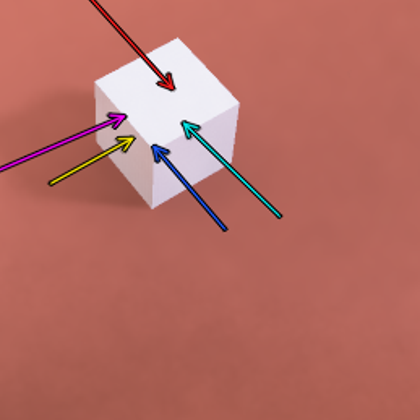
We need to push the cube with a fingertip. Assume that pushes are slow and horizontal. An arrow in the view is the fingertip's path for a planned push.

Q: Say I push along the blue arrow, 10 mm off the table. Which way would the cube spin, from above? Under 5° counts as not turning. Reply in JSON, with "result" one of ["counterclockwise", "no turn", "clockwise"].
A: {"result": "clockwise"}
